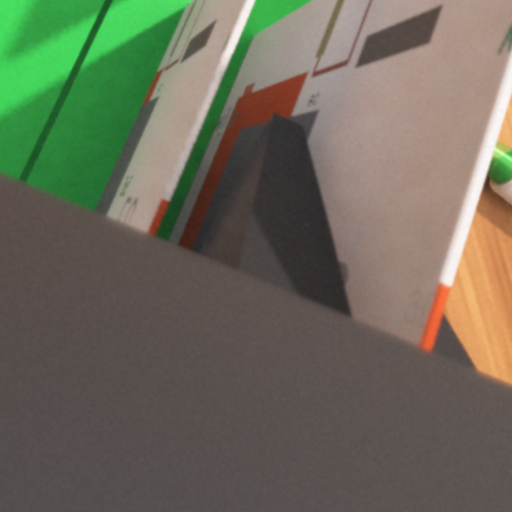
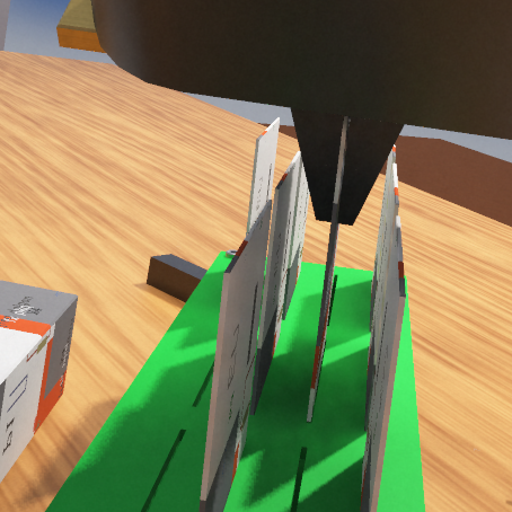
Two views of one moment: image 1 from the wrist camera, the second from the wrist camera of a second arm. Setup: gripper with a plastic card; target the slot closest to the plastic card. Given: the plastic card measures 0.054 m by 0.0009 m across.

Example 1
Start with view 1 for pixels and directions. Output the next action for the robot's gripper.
It's lined up and straight, so slide it straight in.
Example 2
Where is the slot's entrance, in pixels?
[196, 180]
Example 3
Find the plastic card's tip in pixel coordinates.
[196, 180]
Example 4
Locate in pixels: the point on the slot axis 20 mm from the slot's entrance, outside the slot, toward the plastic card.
[227, 179]
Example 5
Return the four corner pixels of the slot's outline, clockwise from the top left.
[251, 40], [257, 43], [136, 335], [129, 332]
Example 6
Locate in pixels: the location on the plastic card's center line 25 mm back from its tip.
[236, 178]
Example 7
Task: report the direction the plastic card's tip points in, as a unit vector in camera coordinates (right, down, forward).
[-0.30, 0.17, 0.94]
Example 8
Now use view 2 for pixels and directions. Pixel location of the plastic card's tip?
[317, 376]
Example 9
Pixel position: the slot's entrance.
[317, 376]
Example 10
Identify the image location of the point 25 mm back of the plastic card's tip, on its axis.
[328, 279]
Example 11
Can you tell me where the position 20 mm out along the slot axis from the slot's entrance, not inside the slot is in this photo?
[327, 300]
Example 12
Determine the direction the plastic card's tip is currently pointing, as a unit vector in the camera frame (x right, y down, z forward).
[-0.11, 0.98, 0.16]
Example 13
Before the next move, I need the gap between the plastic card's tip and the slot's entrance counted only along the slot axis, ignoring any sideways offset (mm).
0
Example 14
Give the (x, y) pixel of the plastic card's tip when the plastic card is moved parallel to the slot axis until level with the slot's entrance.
[317, 376]
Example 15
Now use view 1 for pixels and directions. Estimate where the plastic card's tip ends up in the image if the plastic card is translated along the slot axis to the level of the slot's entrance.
[196, 180]
